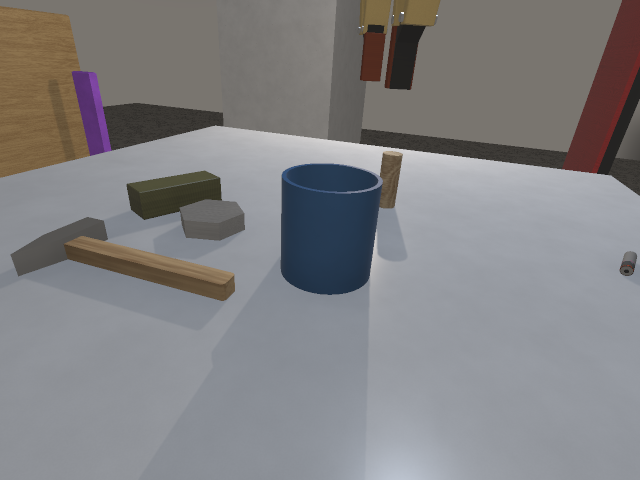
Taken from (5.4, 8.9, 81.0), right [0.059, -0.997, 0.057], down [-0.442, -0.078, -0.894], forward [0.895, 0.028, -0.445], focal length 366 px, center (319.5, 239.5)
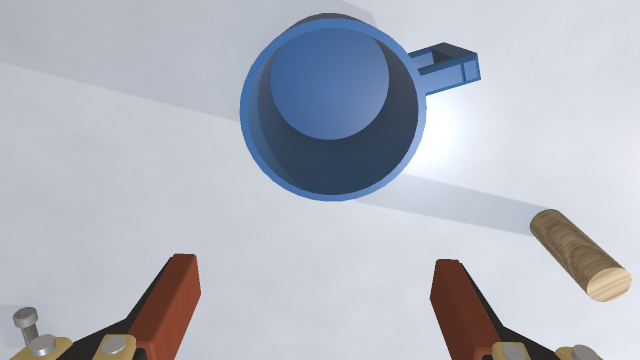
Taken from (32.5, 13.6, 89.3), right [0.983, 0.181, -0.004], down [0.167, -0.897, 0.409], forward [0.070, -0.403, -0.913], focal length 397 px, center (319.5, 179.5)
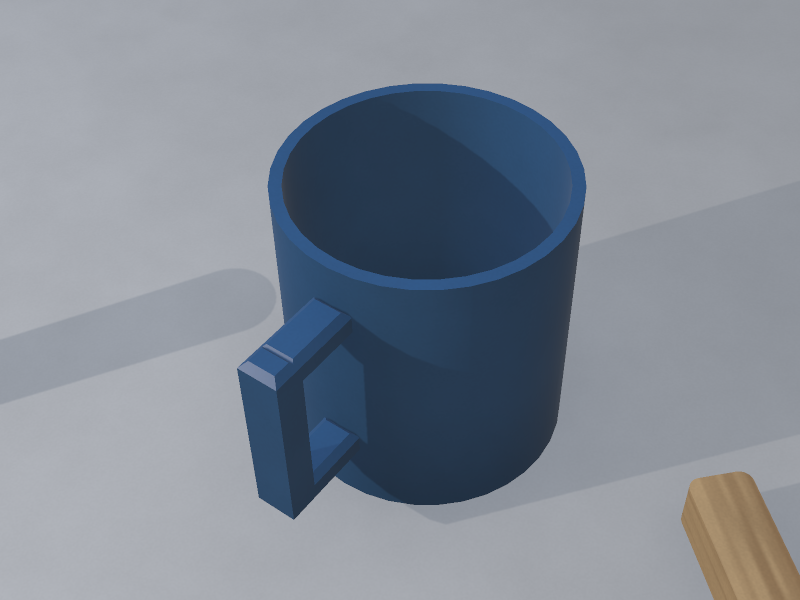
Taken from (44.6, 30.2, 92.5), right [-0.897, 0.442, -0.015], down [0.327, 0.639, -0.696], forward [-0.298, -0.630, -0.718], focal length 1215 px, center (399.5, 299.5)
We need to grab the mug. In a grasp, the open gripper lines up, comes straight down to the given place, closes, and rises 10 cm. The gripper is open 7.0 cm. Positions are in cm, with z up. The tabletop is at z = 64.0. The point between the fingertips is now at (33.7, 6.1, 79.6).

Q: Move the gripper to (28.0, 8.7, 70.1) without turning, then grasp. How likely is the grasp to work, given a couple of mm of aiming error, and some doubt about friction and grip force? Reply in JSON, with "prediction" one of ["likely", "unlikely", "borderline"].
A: {"prediction": "likely"}

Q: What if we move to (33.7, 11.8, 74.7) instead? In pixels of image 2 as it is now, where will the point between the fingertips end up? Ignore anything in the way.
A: (346, 62)

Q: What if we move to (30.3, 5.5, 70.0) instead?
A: (250, 160)
